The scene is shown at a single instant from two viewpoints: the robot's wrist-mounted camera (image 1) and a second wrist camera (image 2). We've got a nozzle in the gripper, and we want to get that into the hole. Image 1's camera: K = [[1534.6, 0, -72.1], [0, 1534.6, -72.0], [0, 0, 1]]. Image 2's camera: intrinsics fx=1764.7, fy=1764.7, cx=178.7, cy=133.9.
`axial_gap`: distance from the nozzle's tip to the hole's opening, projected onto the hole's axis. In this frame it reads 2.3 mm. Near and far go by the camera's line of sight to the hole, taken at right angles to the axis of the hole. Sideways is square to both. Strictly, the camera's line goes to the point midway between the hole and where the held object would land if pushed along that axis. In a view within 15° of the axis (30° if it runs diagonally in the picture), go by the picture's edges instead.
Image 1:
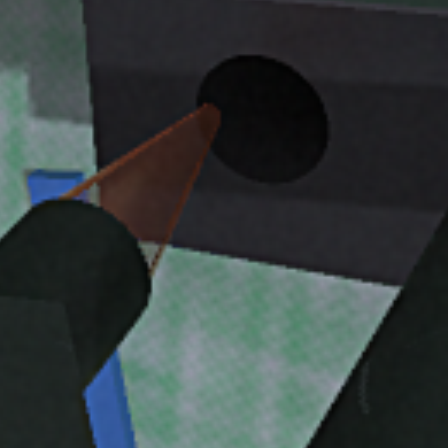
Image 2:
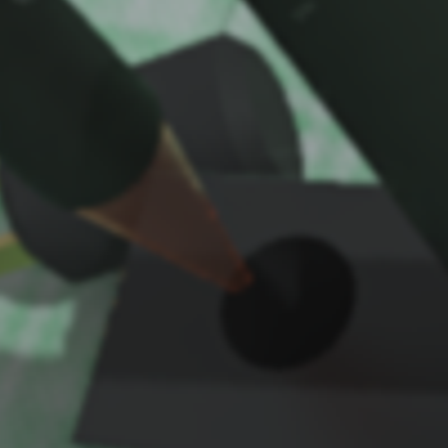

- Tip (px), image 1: (210, 115)
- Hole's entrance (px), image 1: (260, 119)
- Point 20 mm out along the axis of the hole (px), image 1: (184, 201)
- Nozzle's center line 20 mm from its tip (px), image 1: (134, 203)
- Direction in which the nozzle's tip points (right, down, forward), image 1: [0.50, -0.31, 0.81]
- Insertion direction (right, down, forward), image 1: [0.53, -0.28, 0.80]
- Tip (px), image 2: (238, 280)
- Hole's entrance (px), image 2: (287, 301)
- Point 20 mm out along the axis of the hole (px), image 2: (202, 213)
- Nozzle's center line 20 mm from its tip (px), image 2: (152, 197)
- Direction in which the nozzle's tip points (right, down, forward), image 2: [0.41, 0.44, 0.80]
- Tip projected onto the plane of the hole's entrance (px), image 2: (248, 290)
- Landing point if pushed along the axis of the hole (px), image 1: (218, 107)

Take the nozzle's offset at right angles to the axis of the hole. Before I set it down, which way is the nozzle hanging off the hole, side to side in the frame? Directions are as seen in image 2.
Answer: Left

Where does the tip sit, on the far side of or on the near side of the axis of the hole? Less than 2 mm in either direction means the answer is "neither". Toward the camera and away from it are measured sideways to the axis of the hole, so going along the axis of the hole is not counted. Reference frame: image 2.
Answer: Far side

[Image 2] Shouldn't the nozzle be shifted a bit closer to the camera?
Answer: Yes

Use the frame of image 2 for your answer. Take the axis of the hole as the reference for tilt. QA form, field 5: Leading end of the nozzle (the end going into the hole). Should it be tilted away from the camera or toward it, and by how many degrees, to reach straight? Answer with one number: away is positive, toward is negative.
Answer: -2.2°

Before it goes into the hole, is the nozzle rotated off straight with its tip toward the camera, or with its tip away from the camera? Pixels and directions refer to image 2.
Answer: It's rotated with its tip away from the camera.

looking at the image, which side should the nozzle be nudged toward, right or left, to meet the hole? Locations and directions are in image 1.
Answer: right
